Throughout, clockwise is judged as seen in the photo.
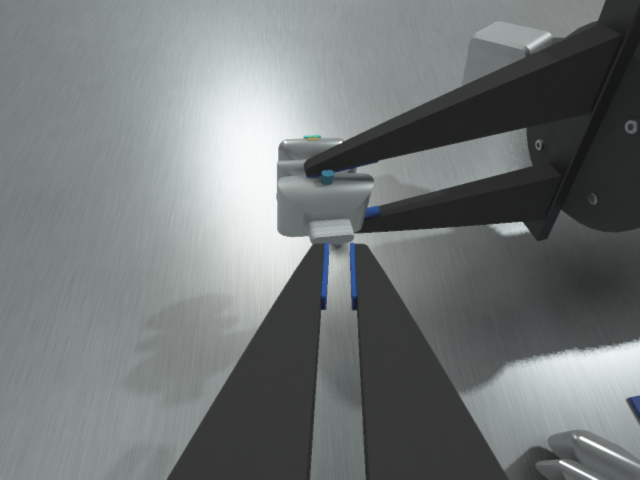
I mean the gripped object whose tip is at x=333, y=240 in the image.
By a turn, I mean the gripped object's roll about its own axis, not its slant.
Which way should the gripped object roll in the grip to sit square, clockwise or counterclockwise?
counterclockwise
